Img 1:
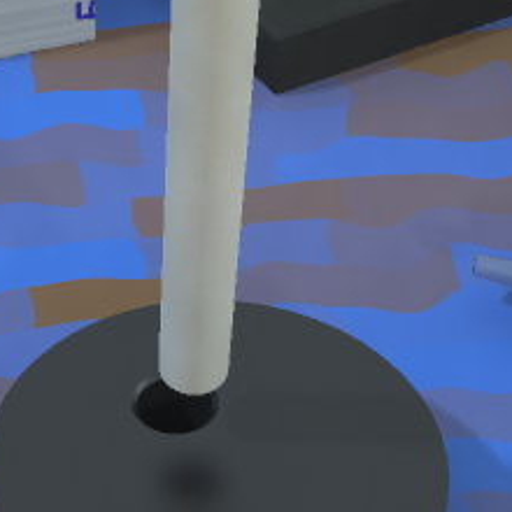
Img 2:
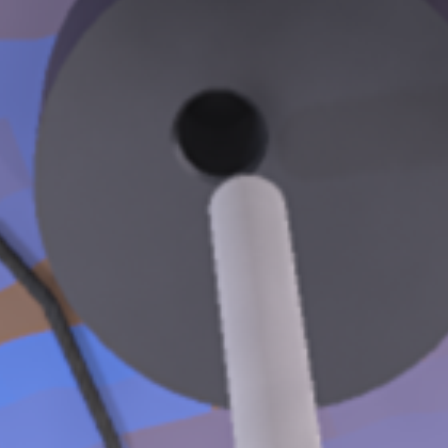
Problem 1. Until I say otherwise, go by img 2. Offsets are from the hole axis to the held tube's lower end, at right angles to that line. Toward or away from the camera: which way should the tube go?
Toward the camera
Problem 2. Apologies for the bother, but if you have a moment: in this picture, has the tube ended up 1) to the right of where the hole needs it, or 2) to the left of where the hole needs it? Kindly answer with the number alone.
1
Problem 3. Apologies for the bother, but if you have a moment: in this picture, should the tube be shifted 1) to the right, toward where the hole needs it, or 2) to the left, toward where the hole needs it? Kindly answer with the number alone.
2
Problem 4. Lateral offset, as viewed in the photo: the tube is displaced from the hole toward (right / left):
Right
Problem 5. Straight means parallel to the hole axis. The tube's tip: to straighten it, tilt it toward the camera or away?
Away, by 9°.
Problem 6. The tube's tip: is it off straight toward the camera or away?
Toward, by 9°.
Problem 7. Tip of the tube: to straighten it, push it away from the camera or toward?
Away
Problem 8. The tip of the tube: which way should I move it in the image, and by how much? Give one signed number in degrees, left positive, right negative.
-2°
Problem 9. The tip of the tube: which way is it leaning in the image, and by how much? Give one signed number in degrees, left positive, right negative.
2°
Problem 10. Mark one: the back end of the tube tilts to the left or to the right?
right
